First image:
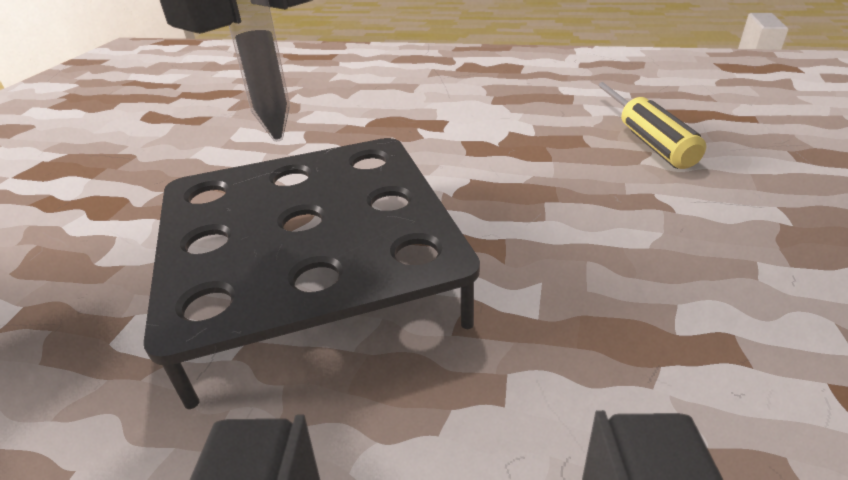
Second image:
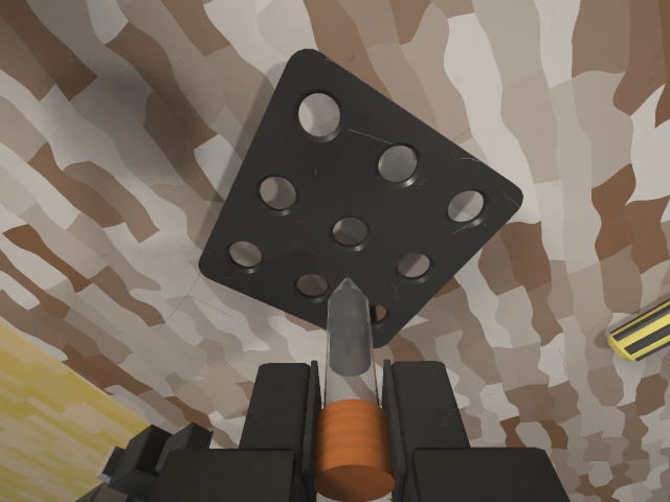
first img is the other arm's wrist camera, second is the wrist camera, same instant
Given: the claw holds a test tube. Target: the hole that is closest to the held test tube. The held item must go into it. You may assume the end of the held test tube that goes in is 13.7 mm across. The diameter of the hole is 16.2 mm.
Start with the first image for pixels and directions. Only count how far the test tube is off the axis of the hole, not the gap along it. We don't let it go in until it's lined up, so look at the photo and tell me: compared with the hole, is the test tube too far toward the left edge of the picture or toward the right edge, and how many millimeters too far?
Toward the left edge, 1.6 mm
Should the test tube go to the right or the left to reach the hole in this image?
The right
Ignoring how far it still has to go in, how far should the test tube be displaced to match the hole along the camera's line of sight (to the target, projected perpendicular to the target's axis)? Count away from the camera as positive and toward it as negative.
+0.9 mm
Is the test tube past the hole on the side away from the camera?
No
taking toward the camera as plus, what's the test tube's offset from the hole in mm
+0.9 mm
